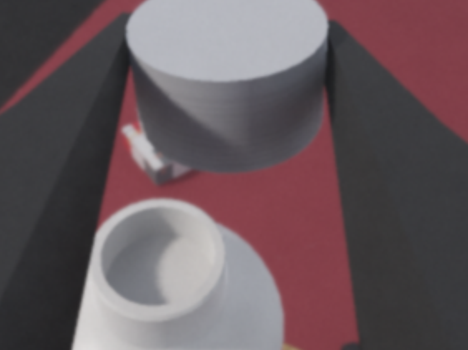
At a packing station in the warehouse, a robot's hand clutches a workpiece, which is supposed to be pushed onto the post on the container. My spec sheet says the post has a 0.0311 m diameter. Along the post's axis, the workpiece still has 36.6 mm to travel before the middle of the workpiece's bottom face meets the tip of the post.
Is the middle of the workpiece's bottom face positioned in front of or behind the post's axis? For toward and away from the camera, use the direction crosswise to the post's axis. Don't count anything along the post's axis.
Behind
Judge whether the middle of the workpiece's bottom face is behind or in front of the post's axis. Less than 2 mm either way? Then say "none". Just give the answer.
Behind
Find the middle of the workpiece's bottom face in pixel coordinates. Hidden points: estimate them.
(229, 107)
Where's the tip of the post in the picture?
(157, 252)
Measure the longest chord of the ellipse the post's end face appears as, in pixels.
135 px
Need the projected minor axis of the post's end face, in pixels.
115 px
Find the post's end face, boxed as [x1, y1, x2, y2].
[90, 199, 224, 316]
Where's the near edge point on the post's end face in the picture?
(155, 316)
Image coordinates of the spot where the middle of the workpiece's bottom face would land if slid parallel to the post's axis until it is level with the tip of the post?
(228, 230)
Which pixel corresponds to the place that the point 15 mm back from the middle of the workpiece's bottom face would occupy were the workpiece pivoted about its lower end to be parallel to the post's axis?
(230, 44)
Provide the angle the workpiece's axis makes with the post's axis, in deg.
3°
